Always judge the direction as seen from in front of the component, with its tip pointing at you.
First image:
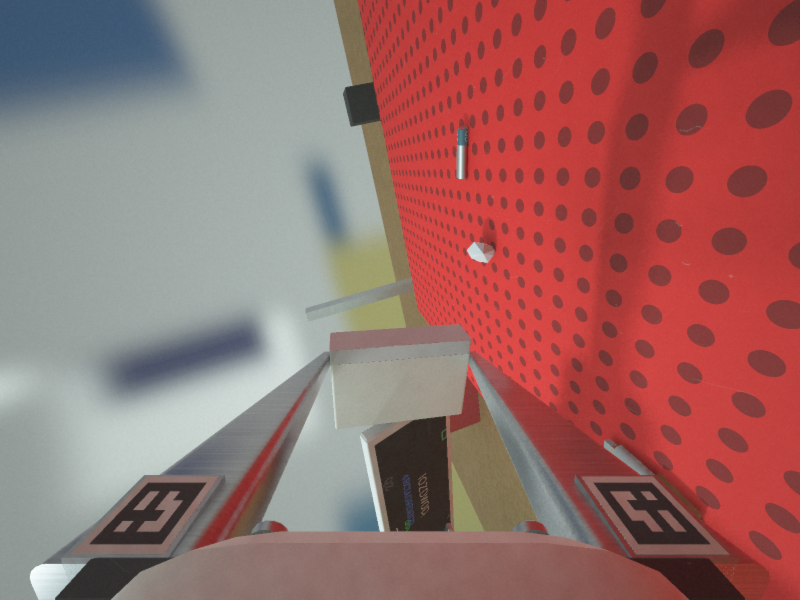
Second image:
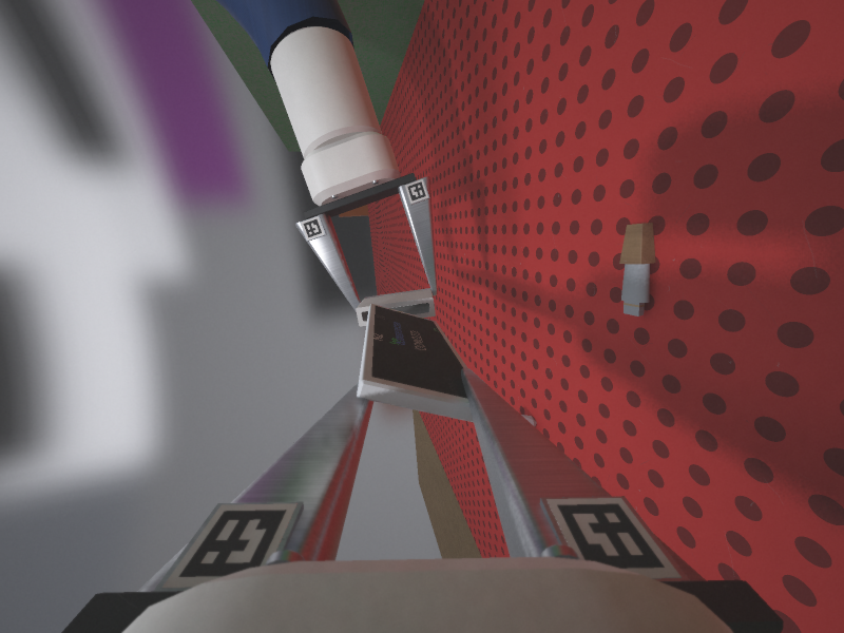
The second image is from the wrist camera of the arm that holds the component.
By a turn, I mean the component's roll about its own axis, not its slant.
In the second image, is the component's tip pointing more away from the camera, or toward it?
Away

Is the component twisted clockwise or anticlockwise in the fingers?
Anticlockwise

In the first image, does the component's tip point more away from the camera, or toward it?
Toward
